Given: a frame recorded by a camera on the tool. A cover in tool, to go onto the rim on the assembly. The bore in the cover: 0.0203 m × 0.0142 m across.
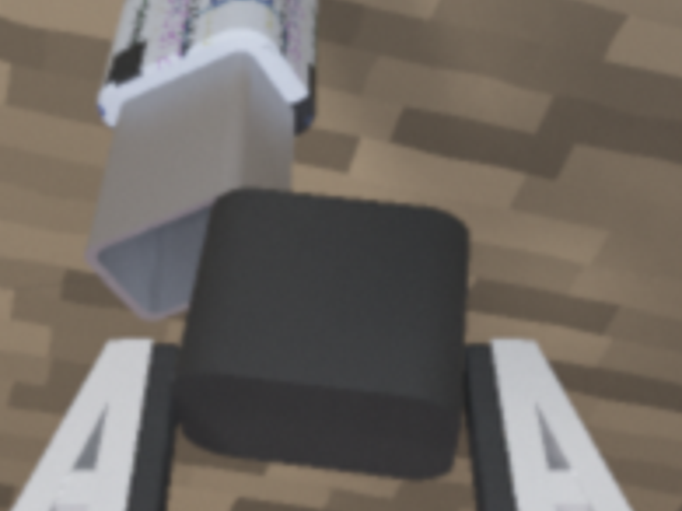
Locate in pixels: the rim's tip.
(187, 260)
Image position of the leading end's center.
(340, 246)
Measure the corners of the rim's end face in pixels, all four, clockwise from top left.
(77, 252), (233, 188), (296, 267), (145, 324)
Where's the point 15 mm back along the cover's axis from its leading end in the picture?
(319, 398)
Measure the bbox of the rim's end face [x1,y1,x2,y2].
[77, 188, 296, 324]
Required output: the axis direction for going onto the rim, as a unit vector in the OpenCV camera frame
[0.00, -0.56, 0.83]
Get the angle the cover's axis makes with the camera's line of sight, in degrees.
60°
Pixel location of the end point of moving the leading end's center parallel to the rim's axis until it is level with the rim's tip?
(339, 206)
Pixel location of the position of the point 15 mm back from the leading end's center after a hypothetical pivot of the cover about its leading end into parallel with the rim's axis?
(342, 378)
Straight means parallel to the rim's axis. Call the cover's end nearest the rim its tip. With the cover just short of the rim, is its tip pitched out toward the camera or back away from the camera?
Out toward the camera
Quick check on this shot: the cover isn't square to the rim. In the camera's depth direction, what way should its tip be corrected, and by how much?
Away from the camera, 14°
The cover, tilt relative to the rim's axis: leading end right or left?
right
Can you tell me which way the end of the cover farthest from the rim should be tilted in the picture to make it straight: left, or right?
Right
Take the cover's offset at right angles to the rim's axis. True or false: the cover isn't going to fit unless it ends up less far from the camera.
False
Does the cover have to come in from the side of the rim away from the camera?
No
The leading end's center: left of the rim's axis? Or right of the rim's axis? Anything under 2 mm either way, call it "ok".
right
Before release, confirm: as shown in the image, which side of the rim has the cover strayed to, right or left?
Right
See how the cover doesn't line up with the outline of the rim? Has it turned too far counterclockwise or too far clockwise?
clockwise
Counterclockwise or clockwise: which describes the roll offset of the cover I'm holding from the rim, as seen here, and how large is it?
Clockwise, 29°.
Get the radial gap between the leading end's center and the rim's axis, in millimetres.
17.5 mm
